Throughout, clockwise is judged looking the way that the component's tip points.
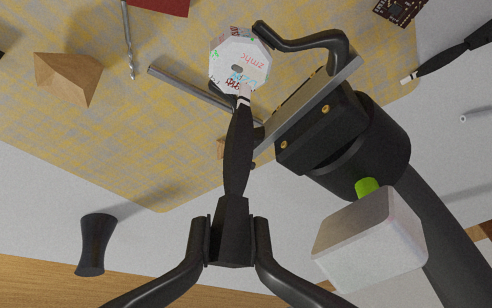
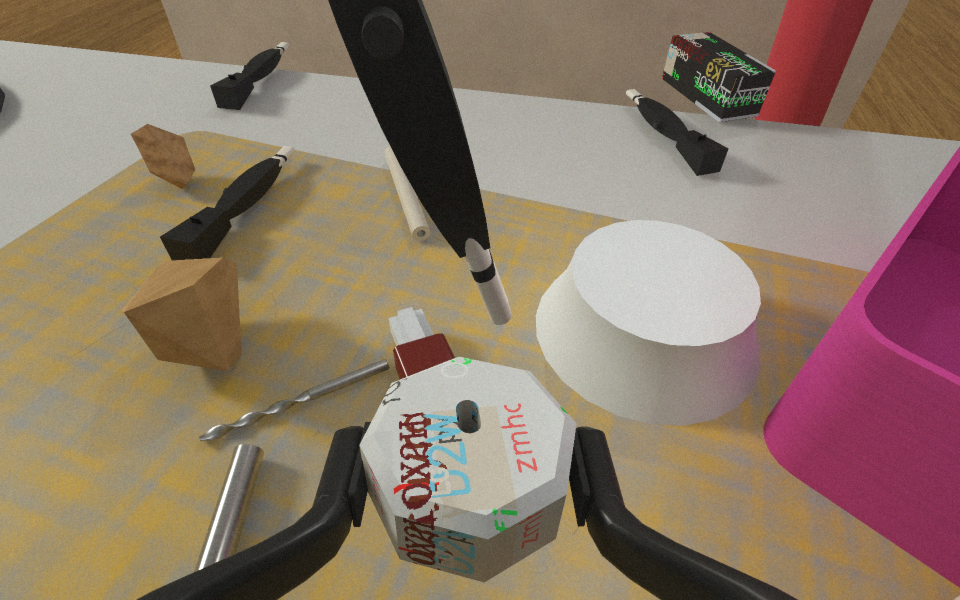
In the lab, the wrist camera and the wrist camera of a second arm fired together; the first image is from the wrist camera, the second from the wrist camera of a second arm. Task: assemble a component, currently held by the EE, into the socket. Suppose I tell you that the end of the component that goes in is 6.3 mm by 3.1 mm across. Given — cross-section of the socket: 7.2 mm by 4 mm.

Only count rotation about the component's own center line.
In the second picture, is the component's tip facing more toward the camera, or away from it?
away
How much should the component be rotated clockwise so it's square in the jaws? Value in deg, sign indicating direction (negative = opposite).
-30
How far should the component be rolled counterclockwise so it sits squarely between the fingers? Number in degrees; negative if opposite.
+30
